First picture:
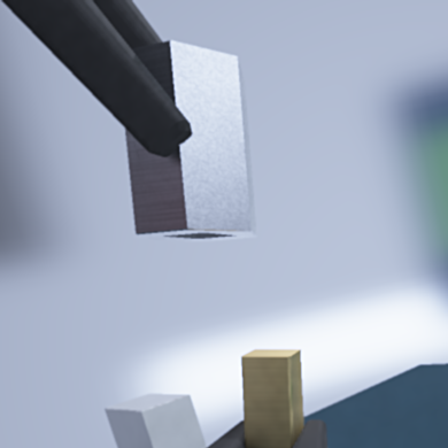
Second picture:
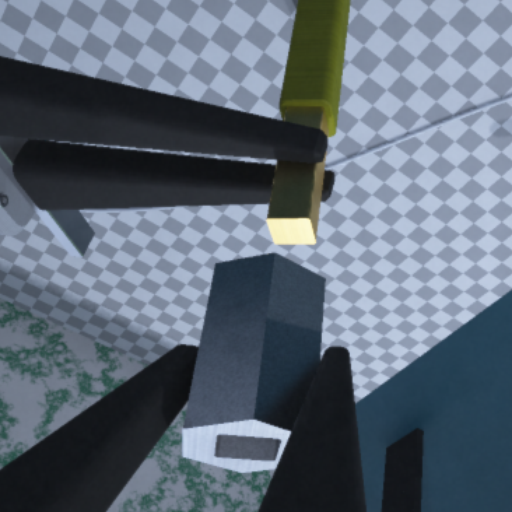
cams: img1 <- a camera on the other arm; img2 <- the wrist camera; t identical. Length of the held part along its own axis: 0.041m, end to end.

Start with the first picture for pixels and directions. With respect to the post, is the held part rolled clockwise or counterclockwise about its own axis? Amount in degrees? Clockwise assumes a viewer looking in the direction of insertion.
clockwise, 17°
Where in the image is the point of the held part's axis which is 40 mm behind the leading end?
(185, 72)
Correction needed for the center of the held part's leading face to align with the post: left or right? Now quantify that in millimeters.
right, 15.9 mm
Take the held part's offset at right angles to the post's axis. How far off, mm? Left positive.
15.9 mm
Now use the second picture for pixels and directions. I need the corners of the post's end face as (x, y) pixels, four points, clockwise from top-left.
(265, 218), (309, 218), (316, 244), (274, 244)
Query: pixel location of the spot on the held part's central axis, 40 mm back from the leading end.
(248, 442)
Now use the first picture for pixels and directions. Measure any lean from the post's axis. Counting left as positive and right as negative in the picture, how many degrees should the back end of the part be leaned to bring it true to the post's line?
-2°
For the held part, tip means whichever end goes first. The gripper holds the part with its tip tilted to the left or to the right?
The tip is tilted to the right.
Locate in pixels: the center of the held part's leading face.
(200, 235)
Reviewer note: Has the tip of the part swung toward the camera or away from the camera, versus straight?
The tip has swung 3° toward the camera.
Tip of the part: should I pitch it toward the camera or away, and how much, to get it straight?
Away, 3°
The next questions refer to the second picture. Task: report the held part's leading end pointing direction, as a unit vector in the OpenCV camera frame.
[-0.03, -0.79, 0.61]
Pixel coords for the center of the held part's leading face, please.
(268, 287)
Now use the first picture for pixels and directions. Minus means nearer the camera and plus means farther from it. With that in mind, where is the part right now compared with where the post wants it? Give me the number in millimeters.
+6.6 mm
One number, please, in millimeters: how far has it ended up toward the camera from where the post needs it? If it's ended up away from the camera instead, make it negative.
-6.6 mm
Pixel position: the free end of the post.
(272, 352)
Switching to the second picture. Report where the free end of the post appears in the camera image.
(291, 231)
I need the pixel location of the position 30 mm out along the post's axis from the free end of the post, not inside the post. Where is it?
(278, 321)
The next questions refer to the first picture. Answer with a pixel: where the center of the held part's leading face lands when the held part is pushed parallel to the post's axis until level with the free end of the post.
(207, 351)
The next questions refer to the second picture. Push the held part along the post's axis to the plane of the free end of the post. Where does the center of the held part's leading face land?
(283, 194)
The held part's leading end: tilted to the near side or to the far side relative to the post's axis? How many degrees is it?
far side, 3°
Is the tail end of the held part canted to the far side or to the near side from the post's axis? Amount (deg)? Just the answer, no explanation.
near side, 3°
